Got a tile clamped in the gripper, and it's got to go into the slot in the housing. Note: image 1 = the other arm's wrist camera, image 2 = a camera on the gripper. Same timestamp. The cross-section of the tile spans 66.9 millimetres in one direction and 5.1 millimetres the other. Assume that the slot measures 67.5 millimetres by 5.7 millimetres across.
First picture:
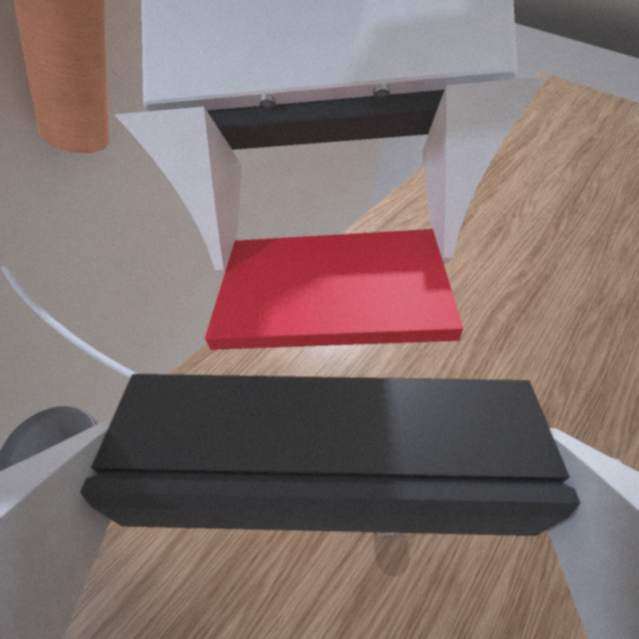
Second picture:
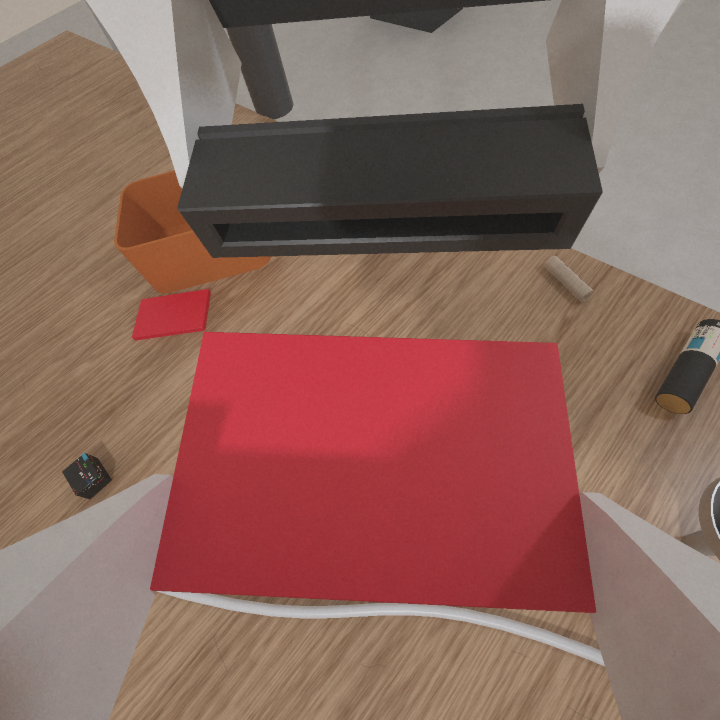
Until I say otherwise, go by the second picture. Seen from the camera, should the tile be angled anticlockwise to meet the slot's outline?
Yes
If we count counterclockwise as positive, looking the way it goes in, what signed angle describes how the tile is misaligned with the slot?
-4.7°
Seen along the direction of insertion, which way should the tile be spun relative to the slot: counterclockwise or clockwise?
It should be spun counterclockwise.
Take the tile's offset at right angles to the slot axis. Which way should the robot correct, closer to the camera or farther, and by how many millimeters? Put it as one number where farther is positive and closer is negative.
-7 mm
